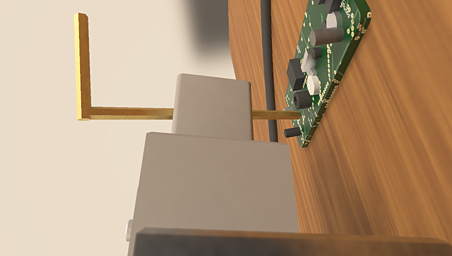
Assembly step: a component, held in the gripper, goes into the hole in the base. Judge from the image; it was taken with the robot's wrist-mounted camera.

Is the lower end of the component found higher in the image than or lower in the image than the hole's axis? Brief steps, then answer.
Tip at (298, 115), hole at (295, 101)
Gap along the axis ≈ 0.9 mm
Pushed straight in, it lands at (300, 114)
Its miss has a component of 14.3 px down in the image
Scale that way ≈ 2.37 px/mm
Offset = 14.3 / 2.37 = 6.0 mm
So: Lower
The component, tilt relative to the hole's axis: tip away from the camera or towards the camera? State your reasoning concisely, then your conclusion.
If it were straight, the component would be seen about 74° from end-on
It's seen about 45° from end-on
Its tail end leans 74 - 45 = 29° towards the camera, so its tip points away from the camera
So: Away
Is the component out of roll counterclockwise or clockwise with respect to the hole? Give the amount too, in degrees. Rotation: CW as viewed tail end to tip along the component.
Can't tell exactly from this view: somewhere between 32 degrees clockwise and 20 degrees counterclockwise. I'd look again from closer, or from another side.
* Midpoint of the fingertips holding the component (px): (209, 100)
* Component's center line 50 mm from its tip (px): (188, 114)
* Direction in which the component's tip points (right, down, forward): [0.85, -0.01, 0.53]
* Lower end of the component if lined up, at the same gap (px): (293, 101)
